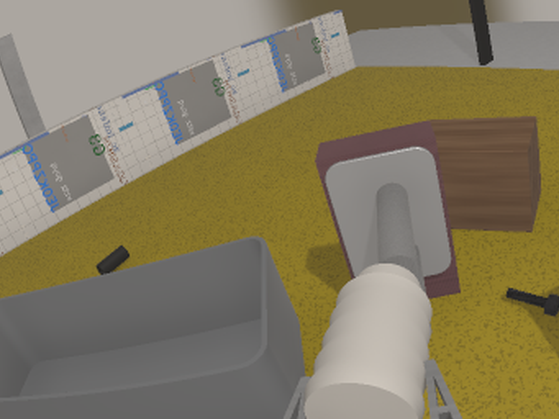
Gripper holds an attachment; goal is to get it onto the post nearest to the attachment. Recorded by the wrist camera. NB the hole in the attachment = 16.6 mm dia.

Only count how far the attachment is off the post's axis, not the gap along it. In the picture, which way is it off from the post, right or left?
left
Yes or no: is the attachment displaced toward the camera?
No
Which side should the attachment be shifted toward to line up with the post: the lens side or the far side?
the lens side
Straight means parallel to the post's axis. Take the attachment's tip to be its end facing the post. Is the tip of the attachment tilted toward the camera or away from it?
away
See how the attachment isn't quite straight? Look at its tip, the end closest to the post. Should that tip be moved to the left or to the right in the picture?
Left
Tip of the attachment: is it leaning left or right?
Right.
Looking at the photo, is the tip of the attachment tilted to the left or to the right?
To the right.
